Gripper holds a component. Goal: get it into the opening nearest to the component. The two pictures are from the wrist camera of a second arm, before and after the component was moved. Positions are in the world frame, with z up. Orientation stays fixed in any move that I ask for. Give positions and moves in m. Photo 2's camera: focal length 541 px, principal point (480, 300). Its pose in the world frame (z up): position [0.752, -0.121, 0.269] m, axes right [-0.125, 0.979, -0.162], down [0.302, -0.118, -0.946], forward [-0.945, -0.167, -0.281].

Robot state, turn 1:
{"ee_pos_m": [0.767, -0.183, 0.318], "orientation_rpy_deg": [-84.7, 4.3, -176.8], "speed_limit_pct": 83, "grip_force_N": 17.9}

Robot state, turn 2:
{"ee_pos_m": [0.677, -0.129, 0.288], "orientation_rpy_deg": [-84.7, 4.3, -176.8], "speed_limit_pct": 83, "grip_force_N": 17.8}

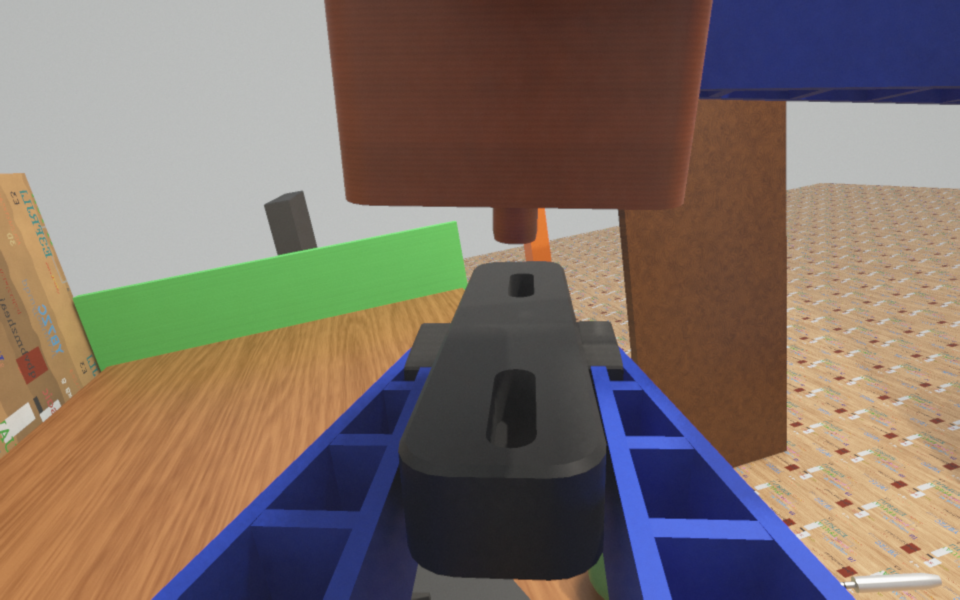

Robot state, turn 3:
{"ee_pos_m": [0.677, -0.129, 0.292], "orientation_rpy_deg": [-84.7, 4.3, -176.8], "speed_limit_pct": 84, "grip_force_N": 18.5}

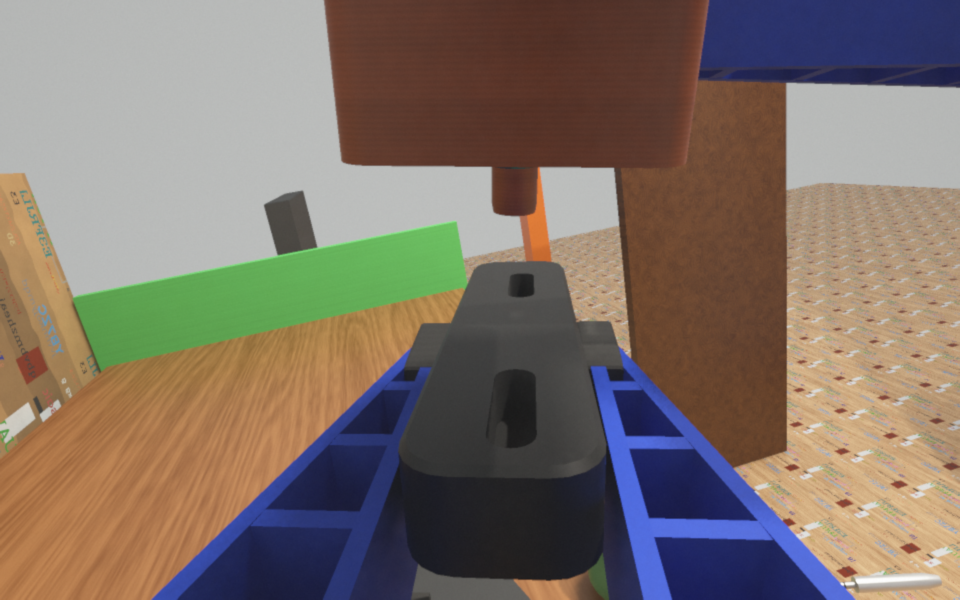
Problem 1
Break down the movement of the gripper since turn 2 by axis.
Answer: [0.000, 0.000, 0.004]
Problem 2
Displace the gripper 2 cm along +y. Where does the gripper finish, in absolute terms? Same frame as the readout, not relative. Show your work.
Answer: Now at [0.677, -0.129, 0.292]
Move by [0.000, 0.020, 0.000]
x: 0.677 + 0.000 = 0.677
y: -0.129 + 0.020 = -0.109
z: 0.292 + 0.000 = 0.292
Answer: [0.677, -0.109, 0.292]
